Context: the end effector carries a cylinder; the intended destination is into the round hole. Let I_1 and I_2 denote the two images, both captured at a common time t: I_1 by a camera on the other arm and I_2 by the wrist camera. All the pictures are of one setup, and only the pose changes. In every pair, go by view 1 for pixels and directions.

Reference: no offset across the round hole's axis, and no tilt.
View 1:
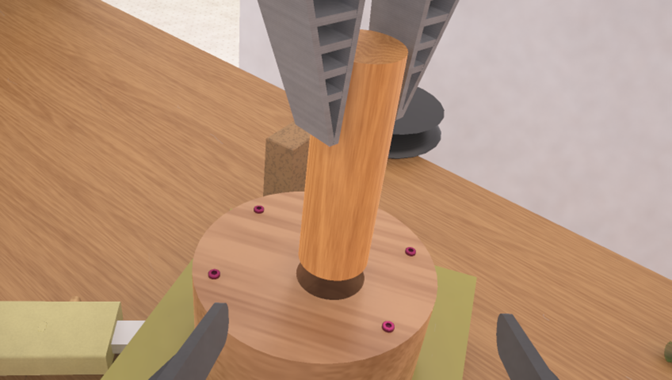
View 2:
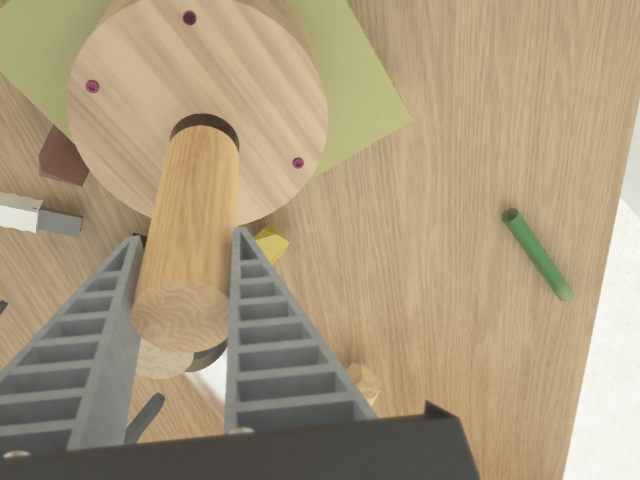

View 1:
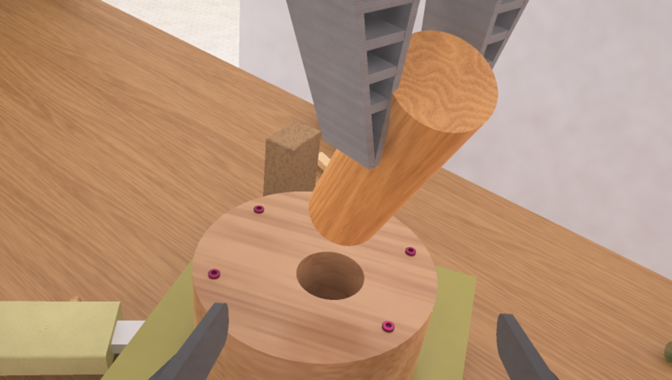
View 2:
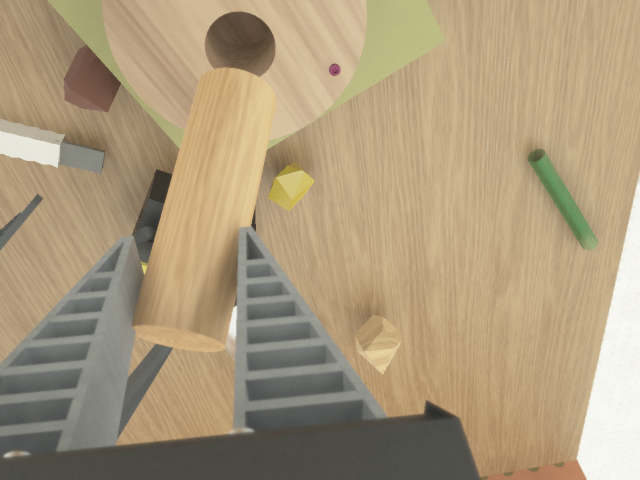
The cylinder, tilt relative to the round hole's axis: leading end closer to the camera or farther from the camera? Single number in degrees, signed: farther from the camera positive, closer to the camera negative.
30

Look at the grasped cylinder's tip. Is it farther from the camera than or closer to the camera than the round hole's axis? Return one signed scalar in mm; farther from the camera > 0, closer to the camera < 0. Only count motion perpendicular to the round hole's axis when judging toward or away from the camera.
-3
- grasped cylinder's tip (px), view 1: (345, 209)
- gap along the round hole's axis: 33 mm

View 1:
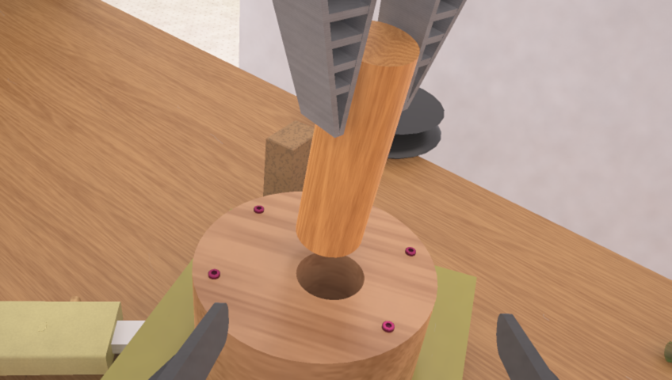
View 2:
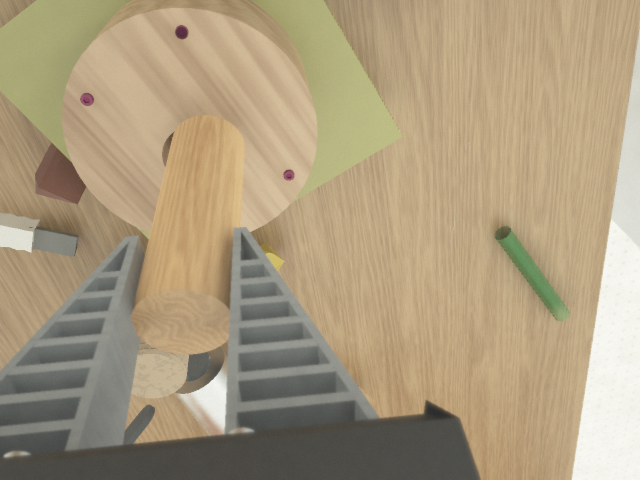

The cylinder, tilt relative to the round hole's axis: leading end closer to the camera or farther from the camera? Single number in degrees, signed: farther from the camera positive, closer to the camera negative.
7

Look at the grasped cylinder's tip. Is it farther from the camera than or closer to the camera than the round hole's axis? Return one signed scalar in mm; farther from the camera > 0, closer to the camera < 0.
11
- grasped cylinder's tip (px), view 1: (329, 231)
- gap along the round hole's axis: 12 mm

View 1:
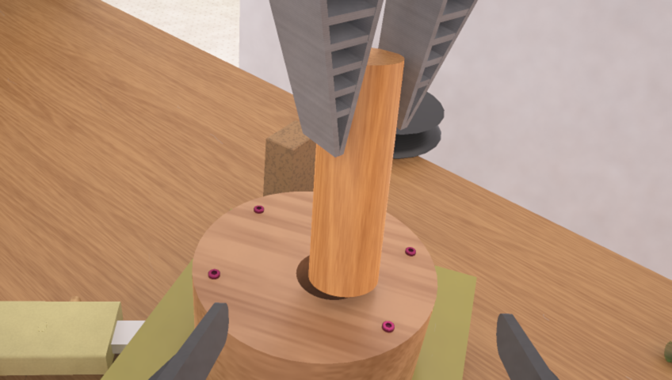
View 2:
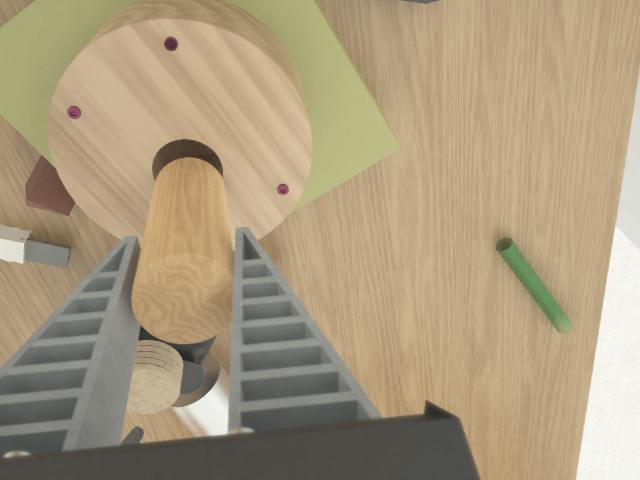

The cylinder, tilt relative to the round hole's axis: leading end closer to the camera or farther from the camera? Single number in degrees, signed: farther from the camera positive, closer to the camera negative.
-10

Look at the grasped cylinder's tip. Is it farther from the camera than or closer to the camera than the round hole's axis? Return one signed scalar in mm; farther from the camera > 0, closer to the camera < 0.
-4
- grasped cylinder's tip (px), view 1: (343, 276)
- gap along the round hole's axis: 4 mm

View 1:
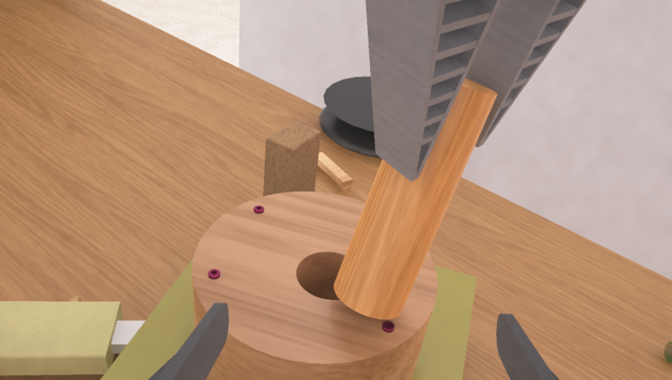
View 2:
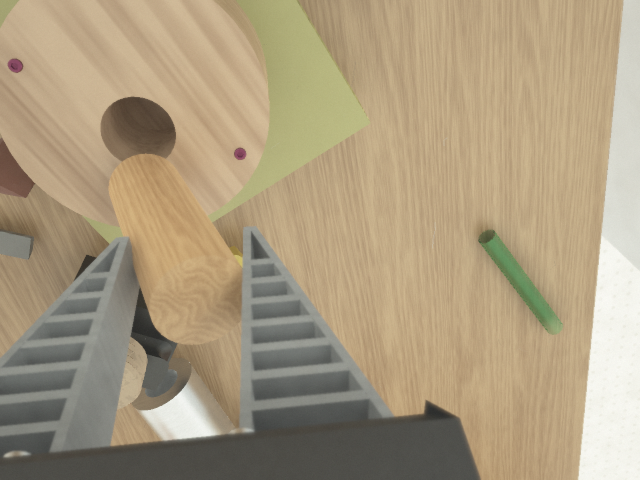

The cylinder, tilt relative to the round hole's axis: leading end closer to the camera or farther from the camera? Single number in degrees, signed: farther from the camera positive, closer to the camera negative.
-16

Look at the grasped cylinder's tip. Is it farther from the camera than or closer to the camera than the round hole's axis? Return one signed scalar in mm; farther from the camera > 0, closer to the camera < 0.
-12
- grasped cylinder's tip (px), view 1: (367, 296)
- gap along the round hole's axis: 4 mm

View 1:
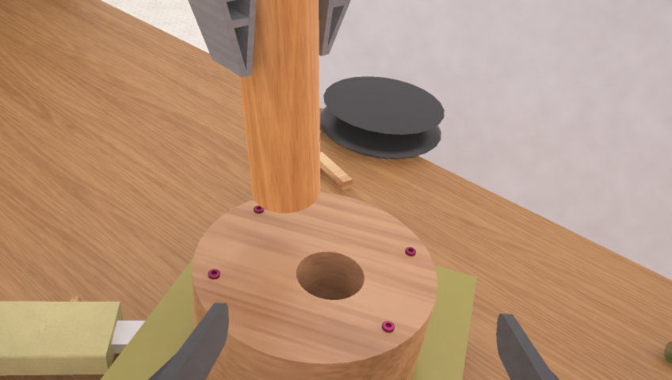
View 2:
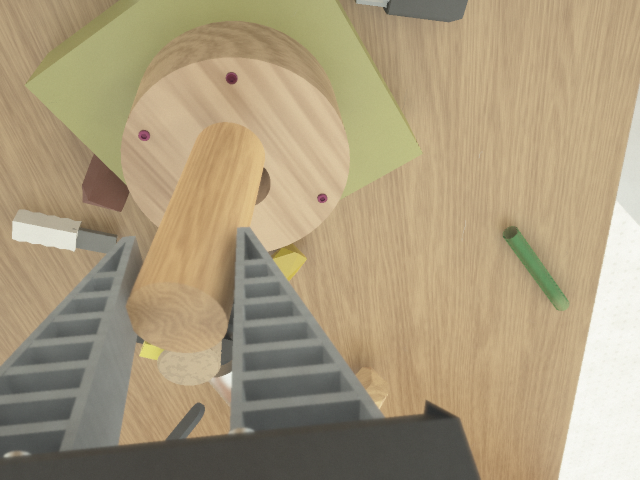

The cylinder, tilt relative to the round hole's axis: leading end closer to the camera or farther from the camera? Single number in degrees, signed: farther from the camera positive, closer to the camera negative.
6

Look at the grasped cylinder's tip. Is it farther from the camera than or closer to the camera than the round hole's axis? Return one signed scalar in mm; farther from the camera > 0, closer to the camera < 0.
19
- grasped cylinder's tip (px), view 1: (286, 189)
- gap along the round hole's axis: 23 mm
